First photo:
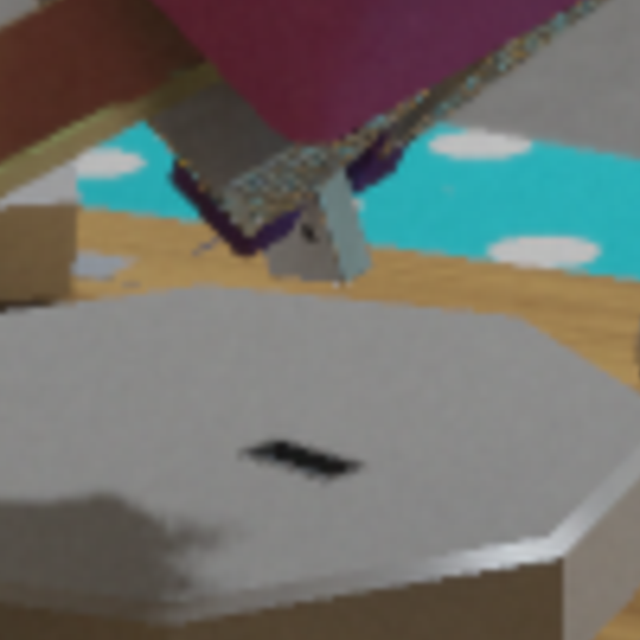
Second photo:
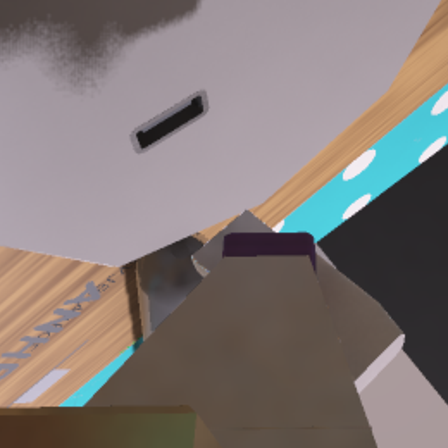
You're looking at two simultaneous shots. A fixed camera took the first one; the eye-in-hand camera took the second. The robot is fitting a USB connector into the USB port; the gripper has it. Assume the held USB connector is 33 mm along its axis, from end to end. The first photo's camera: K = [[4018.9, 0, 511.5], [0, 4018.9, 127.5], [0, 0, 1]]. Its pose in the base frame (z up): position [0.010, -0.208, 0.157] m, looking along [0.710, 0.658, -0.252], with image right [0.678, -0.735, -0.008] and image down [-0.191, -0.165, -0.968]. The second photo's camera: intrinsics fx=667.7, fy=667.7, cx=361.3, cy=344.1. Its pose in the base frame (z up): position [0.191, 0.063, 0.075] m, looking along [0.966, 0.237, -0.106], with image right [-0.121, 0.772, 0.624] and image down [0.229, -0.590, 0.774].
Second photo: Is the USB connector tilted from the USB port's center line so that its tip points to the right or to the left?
left

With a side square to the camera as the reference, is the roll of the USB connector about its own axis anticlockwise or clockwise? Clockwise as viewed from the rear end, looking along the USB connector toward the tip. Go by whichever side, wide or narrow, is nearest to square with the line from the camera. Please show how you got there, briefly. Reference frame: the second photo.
Across its tip, its midline runs from (192, 263) to (248, 216)
Square to the camera, that would run from (196, 268) to (245, 210)
So it's rolled about 17° clockwise
Answer: clockwise

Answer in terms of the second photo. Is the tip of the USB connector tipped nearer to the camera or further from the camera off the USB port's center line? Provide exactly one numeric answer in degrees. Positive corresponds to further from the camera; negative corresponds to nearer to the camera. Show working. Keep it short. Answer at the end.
If it were straight, the USB connector would be seen about 70° from end-on
It's seen about 59° from end-on
Its rear end leans 70 - 59 = 11° nearer to the camera, so its tip points further from the camera
Answer: 11

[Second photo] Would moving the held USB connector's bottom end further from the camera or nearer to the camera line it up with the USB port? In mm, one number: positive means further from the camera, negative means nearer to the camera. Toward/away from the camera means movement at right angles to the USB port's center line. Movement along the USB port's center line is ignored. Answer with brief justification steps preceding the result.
The second photo: tip at (221, 239), USB port at (170, 122)
The first photo: tip at (322, 272), USB port at (302, 459)
Let g be the gap along the axis, d the offset away from the second photo's camera, and s the offset to the right in the second photo
s ≈ -5.5 mm
In the second photo it looks 17.9 mm out along the axis: 0.87 g + 0.5 d + 0.01 s = 17.9
In the first photo it looks 2.6 mm across the axis (right is positive): 0.57 d - 0.82 s = 2.6
Solving: g = 22.6 mm, d = -3.4 mm
Answer: 3.4

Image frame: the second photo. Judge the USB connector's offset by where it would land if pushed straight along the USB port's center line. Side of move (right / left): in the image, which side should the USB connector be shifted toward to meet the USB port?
Right
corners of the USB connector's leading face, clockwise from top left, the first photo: (269, 277), (300, 259), (375, 267), (345, 285)
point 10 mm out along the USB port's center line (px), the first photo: (300, 371)
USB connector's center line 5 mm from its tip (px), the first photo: (309, 229)
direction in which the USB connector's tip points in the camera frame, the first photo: [0.26, 0.92, 0.30]
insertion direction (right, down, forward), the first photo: [0.01, 0.97, 0.25]
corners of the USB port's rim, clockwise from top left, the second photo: (135, 133), (200, 93), (203, 111), (141, 150)
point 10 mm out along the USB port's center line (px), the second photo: (206, 166)
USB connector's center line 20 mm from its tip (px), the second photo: (312, 315)
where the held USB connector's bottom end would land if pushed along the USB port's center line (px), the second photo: (137, 133)
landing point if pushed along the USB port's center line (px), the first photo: (326, 477)
